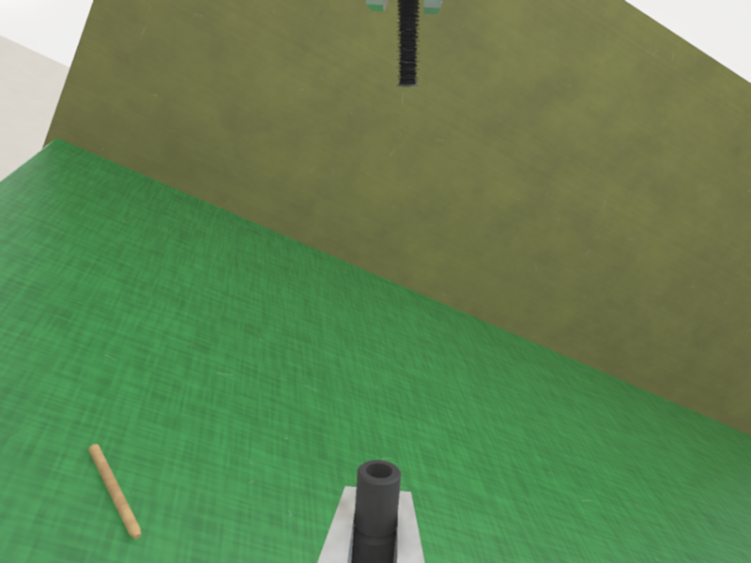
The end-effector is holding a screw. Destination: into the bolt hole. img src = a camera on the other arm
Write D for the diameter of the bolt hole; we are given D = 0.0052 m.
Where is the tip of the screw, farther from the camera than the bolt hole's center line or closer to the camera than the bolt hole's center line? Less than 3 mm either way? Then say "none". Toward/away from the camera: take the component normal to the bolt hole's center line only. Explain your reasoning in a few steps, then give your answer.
Tip at (407, 86), bolt hole at (379, 470)
Gap along the axis ≈ 71.7 mm
Pushed straight in, it lands at (379, 459)
Its miss has a component of 11.1 px farther from the camera
Scale that way ≈ 2.77 px/mm
Offset = 11.1 / 2.77 = 4.0 mm
Final answer: farther
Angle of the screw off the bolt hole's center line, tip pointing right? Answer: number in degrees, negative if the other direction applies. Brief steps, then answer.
Tip at (407, 86)
10 mm back along its center line: (408, 23)
If it were straight, that would be at (412, 23)
The difference has a component of 4.2 px left
At about 6.05 px/mm, that's 4.2 / 6.05 = 0.7 mm
Its tail end leans asin(0.7 / 10) = 4° that way, so its tip points right
Final answer: +4
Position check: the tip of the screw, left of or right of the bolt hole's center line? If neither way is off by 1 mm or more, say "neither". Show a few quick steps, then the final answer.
Tip at (407, 86), bolt hole at (379, 470)
Gap along the axis ≈ 71.7 mm
Pushed straight in, it lands at (379, 459)
Its miss has a component of 0.9 px left
Scale that way ≈ 5.09 px/mm
Offset = 0.9 / 5.09 = 0.2 mm
Final answer: neither
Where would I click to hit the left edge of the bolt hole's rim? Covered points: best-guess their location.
(365, 469)
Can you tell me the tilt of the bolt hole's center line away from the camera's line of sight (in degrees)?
58
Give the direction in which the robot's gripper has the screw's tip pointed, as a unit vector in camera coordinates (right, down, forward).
[0.01, 0.95, 0.30]
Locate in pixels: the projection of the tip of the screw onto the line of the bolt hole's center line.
(408, 86)
